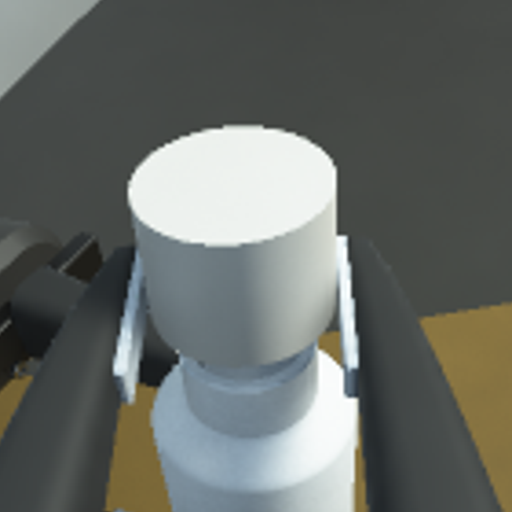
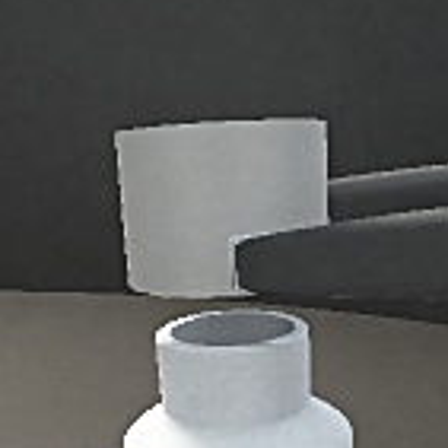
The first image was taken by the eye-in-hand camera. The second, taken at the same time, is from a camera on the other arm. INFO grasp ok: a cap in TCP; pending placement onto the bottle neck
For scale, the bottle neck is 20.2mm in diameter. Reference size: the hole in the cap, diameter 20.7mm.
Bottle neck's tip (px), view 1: (247, 337)
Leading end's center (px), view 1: (243, 300)
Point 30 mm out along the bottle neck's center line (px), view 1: (230, 158)
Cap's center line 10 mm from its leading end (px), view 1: (237, 243)
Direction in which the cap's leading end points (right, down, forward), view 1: [0.06, 0.77, 0.64]
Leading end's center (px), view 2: (229, 276)
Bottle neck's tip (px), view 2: (232, 327)
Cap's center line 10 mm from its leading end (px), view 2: (224, 200)
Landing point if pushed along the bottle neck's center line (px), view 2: (231, 328)
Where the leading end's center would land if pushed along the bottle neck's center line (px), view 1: (246, 337)

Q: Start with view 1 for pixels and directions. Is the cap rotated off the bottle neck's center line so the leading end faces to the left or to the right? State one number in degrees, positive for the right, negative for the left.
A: 0.0
